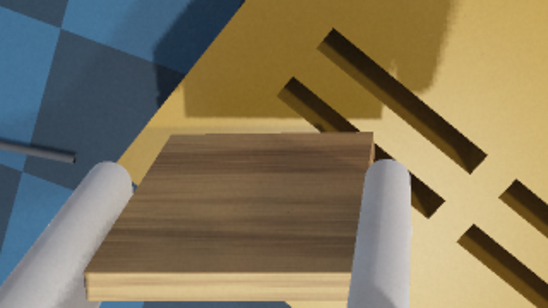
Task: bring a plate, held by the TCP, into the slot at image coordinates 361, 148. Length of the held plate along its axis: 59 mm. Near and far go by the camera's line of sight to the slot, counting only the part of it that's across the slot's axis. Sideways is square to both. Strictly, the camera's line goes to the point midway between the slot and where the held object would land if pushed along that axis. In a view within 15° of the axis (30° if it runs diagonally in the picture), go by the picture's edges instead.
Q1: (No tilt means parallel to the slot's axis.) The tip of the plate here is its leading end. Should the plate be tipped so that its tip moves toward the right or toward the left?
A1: Its tip should move toward the right.
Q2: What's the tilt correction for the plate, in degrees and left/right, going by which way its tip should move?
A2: 3° right
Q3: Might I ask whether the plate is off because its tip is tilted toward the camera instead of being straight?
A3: Yes
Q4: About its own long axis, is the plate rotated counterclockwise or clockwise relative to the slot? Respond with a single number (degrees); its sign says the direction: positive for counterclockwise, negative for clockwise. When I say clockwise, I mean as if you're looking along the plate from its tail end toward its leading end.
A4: +41
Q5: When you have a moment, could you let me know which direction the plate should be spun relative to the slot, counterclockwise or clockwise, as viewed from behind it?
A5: Clockwise
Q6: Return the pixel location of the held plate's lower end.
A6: [272, 144]
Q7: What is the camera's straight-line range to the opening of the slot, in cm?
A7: 22.4 cm
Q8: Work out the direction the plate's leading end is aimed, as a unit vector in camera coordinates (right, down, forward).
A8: [0.07, -0.34, 0.94]
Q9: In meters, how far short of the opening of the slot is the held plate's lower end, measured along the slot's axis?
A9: 0.0105 m
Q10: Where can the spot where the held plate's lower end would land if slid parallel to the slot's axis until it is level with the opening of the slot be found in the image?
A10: [281, 129]
